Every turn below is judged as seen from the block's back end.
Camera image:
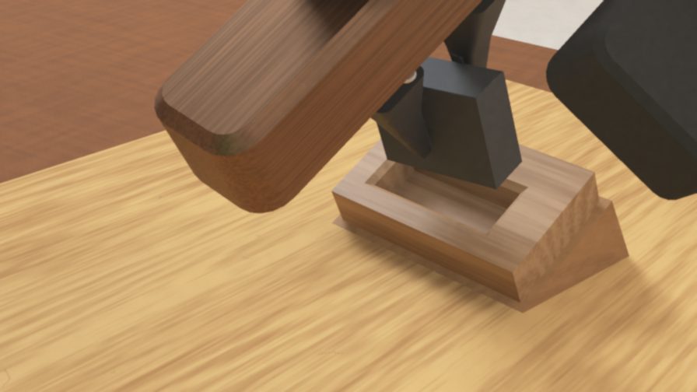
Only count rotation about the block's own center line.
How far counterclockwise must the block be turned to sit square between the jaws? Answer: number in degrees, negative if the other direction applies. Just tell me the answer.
-10
